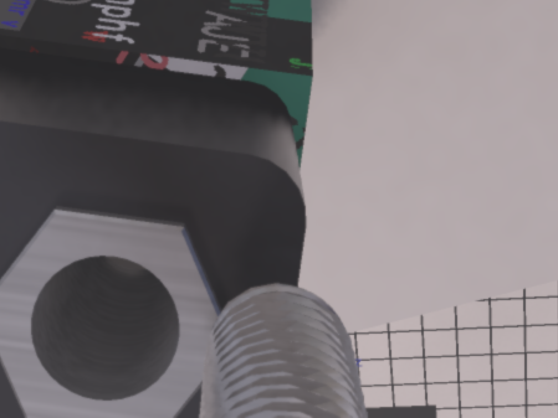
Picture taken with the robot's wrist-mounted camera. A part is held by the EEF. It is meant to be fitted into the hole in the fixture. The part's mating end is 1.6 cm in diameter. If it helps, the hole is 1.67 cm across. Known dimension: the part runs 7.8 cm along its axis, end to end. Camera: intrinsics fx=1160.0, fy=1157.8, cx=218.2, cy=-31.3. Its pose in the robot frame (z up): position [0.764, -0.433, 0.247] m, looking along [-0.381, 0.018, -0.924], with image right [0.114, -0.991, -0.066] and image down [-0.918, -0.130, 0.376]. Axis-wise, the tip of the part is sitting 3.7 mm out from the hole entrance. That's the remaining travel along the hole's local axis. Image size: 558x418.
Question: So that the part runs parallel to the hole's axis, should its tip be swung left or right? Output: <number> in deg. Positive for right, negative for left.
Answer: 0
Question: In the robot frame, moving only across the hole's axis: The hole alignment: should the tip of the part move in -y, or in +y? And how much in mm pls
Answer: +y, 19 mm
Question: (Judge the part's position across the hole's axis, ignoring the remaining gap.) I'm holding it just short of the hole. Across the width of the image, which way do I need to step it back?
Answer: To the left.
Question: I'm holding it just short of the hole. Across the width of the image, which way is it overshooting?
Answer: To the right.
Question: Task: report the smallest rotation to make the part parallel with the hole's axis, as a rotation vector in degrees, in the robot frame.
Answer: [0, 0, 0]
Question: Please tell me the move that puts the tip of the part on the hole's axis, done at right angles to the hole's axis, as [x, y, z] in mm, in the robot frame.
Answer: [-1.5, 19.2, 0.5]
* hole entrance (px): x=105, y=328
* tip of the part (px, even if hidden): x=278, y=352
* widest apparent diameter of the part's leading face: 134 px
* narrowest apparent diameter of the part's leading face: 129 px
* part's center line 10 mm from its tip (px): x=281, y=393
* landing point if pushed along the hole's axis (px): x=278, y=338
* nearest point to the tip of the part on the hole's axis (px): x=100, y=341
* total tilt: 0°
